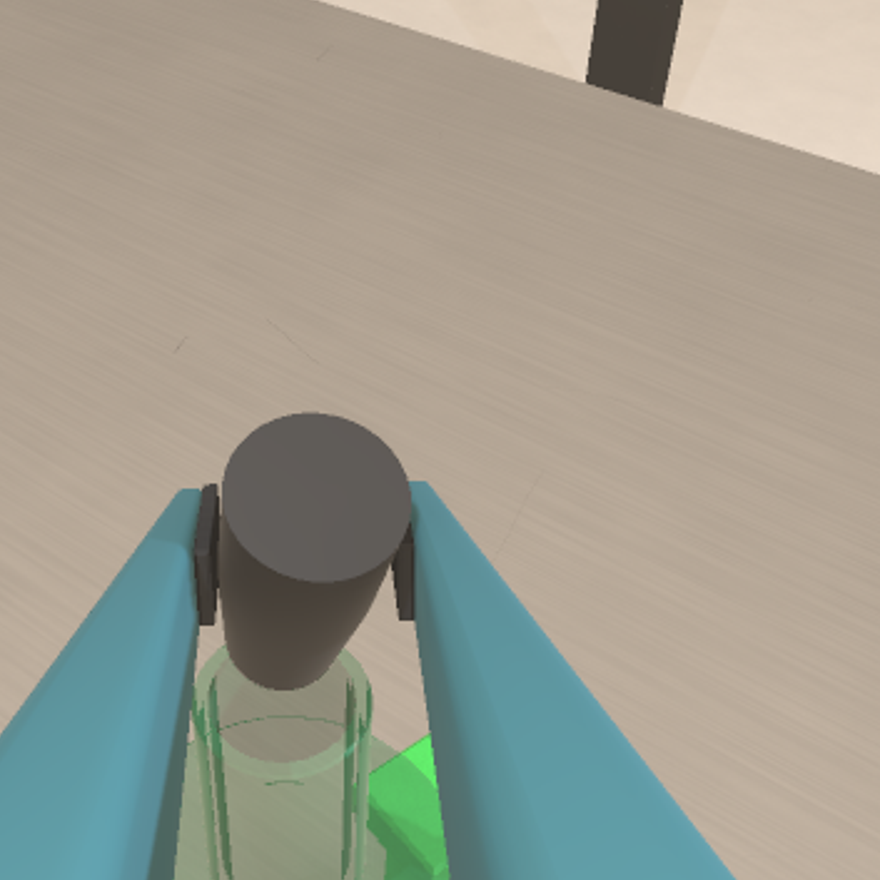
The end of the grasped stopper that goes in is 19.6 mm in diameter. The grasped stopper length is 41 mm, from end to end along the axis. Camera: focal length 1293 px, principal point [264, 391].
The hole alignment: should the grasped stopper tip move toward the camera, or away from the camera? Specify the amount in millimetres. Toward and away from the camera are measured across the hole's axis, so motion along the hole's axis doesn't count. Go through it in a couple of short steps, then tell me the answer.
Bottom at [281, 635], hole at [281, 697]
Gap along the axis ≈ 9.0 mm
Pushed straight in, it lands at [282, 675]
Its miss has a component of 21.8 px away from the camera
Scale that way ≈ 6.0 px/mm
Offset = 21.8 / 6.0 = 3.6 mm
=> toward, 3.6 mm
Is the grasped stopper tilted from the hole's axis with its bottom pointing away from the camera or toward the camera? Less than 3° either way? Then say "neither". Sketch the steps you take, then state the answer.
Bottom at [281, 635]
30 mm back along its center line: [306, 537]
If it were straight, that would be at [277, 479]
The difference has a component of 51.1 px toward the camera
At about 6.19 px/mm, that's 51.1 / 6.19 = 8.3 mm
Its top leans asin(8.3 / 30) = 16° that way, so its bottom points away from the camera
=> away
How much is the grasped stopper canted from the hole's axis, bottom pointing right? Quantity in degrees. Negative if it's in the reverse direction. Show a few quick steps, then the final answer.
Bottom at [281, 635]
30 mm back along its center line: [306, 537]
If it were straight, that would be at [277, 479]
The difference has a component of 26.7 px right
At about 8.49 px/mm, that's 26.7 / 8.49 = 3.1 mm
Its top leans asin(3.1 / 30) = 6° that way, so its bottom points left
=> -6
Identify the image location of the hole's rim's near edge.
[283, 762]
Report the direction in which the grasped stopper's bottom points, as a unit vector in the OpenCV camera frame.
[-0.08, 0.54, 0.84]
